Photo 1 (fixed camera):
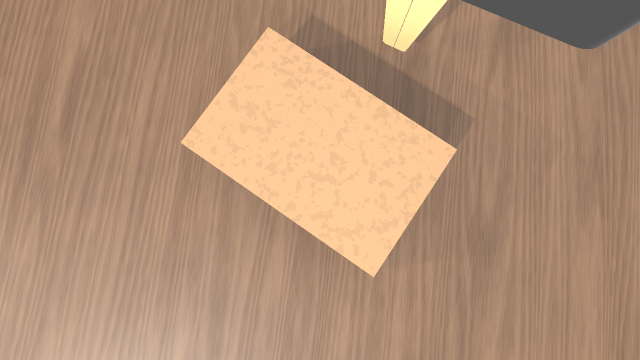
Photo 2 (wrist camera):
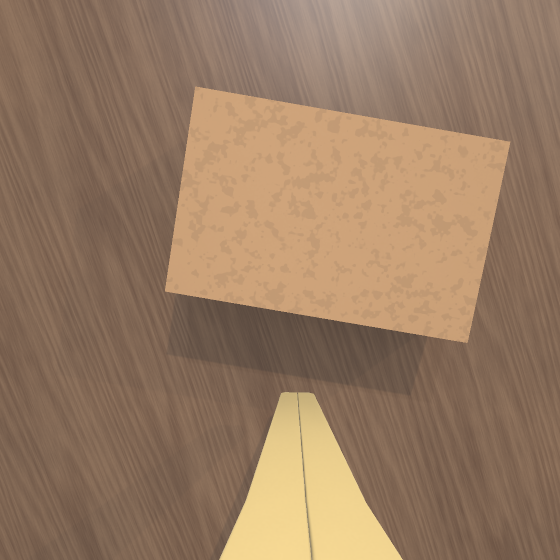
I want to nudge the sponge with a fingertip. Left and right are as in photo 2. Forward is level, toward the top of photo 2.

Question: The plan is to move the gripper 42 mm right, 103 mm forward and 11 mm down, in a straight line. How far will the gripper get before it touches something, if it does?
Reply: About 33 mm

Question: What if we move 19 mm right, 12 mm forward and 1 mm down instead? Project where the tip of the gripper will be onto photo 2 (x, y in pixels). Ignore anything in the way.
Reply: [348, 367]

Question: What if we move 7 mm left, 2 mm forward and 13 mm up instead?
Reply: [277, 408]

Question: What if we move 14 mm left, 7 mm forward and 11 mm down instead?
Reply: [262, 370]

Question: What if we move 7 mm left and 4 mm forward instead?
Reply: [279, 388]

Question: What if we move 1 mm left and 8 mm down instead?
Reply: [293, 389]
